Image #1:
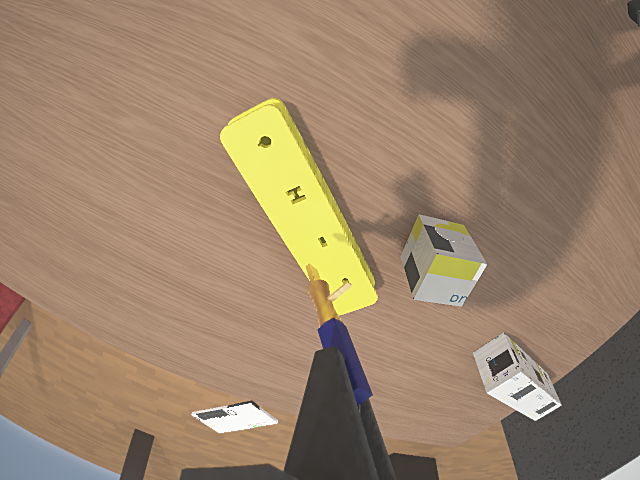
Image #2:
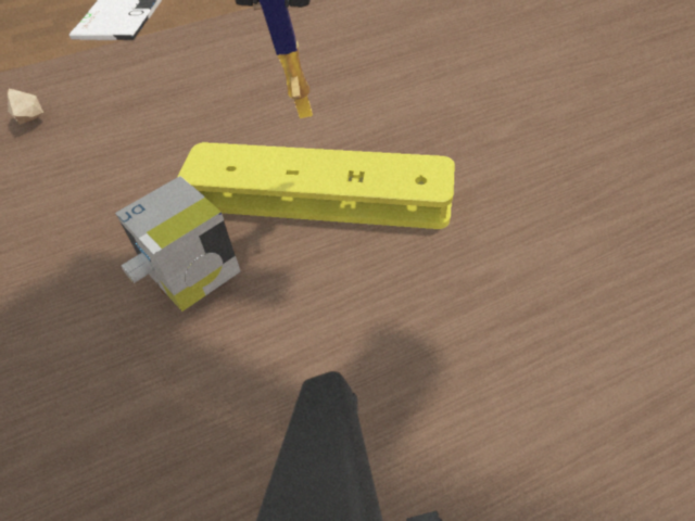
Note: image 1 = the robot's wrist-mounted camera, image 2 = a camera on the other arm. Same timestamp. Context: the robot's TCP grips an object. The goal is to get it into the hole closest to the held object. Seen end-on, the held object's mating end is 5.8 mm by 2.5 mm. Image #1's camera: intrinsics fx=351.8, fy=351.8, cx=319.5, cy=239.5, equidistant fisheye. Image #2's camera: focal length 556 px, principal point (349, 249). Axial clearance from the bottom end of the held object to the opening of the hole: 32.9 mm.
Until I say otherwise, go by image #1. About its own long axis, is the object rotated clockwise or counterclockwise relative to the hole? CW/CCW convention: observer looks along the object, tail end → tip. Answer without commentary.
Counterclockwise
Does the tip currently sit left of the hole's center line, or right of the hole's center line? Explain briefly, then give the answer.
Tip at (311, 268), hole at (322, 242)
Gap along the axis ≈ 32.9 mm
Pushed straight in, it lands at (312, 228)
Its miss has a component of 10.3 px left
Scale that way ≈ 1.92 px/mm
Offset = 10.3 / 1.92 = 5.4 mm
Answer: Left
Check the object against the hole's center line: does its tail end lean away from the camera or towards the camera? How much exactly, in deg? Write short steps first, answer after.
If it were straight, the object would be seen about 39° from end-on
It's seen about 37° from end-on
Its tail end leans 39 - 37 = 2° towards the camera, so its tip points away from the camera
Answer: Towards, 2°
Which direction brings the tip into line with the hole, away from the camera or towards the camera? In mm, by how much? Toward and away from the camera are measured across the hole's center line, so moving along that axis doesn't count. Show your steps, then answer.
Image #1: tip at (311, 268), hole at (322, 242)
Image #2: tip at (305, 115), hole at (292, 172)
Let g be the gap along the axis, d the offset away from image #1's camera, and s the offset to the right in image #1
s ≈ -5.4 mm
In image #1 it looks 11.3 mm out along the axis: 0.56 g + 0.82 d + 0.02 s = 11.3
In image #2 it looks 9.9 mm across the axis (right is positive): -0.71 d - 0.71 s = 9.9
Solving: g = 32.9 mm, d = -8.5 mm
Answer: Away, 8.5 mm
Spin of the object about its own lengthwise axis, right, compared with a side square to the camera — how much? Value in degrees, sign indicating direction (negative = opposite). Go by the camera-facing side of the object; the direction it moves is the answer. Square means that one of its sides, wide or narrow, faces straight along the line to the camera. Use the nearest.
-27
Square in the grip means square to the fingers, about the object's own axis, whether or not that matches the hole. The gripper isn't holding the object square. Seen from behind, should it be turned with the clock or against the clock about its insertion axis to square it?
It should be turned with the clock.
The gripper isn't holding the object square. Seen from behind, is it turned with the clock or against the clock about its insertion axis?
It's turned against the clock.
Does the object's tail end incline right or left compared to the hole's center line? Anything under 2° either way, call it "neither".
Right
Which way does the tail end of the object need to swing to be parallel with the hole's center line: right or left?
Left
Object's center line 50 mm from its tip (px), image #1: (340, 353)
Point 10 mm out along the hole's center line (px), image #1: (323, 253)
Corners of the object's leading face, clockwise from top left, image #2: (299, 114), (312, 111), (312, 116), (299, 118)
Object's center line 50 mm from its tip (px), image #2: (278, 18)
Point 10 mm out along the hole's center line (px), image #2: (289, 156)
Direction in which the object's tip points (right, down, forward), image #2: [0.13, 0.47, 0.87]
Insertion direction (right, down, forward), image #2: [0.05, 0.65, 0.76]
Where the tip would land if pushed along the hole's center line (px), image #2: (313, 172)
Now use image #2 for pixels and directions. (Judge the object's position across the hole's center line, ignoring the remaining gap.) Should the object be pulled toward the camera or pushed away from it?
pushed
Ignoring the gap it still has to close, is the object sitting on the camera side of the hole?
Yes
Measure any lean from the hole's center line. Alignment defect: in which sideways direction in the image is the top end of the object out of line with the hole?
Left
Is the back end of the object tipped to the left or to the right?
left
